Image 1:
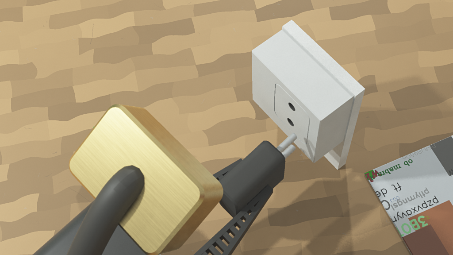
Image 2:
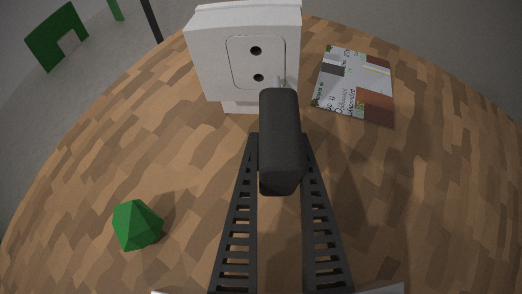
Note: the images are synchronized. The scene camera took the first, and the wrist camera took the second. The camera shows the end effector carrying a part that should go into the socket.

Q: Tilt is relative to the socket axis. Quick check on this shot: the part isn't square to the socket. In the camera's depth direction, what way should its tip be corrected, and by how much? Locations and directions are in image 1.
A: Away from the camera, 2°
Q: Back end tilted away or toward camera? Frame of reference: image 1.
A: away
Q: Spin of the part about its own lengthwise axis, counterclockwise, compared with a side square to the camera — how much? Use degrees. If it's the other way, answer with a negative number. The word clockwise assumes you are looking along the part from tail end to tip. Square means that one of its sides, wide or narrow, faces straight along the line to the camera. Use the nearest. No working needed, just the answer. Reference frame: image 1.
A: 13
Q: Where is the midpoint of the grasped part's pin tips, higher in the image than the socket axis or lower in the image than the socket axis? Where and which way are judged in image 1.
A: Lower
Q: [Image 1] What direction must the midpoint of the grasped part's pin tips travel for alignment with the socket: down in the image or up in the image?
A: Up
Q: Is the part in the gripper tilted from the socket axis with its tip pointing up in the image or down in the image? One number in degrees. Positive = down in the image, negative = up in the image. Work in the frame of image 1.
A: -6
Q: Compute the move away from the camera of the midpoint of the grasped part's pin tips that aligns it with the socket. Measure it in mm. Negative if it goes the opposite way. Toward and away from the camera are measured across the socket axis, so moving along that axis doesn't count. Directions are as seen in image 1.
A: -9.1
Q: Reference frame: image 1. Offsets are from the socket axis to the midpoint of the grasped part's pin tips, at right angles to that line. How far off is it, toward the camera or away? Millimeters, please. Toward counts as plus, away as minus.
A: -9.1 mm
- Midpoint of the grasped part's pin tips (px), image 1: (294, 141)
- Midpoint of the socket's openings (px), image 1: (291, 114)
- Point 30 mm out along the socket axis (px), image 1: (252, 143)
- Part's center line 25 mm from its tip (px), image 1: (265, 168)
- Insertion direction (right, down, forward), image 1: [0.78, -0.56, 0.26]
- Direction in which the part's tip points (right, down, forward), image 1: [0.72, -0.65, 0.23]
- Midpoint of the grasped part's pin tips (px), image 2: (275, 89)
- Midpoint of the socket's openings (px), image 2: (257, 65)
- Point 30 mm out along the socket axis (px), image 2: (250, 104)
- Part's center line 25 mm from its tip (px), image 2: (276, 125)
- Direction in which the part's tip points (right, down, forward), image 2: [0.00, -0.89, 0.46]
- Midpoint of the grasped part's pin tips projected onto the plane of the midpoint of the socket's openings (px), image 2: (275, 82)
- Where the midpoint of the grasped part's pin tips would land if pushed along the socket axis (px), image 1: (300, 136)
